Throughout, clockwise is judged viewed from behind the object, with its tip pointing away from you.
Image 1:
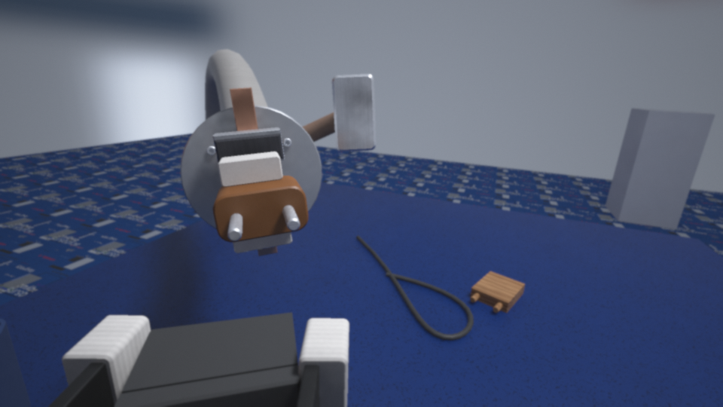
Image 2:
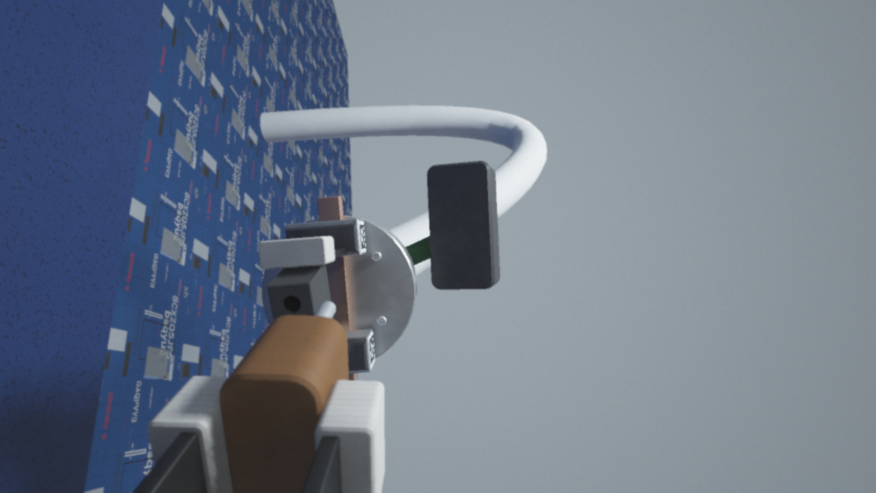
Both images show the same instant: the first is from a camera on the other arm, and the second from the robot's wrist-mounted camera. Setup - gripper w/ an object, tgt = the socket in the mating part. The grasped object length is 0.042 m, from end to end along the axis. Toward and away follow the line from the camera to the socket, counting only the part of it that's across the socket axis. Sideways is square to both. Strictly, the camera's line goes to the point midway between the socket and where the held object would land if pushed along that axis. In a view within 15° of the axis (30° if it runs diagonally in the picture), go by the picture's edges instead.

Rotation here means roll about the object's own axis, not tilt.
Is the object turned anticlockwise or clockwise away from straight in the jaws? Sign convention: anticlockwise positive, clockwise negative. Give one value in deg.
0.0
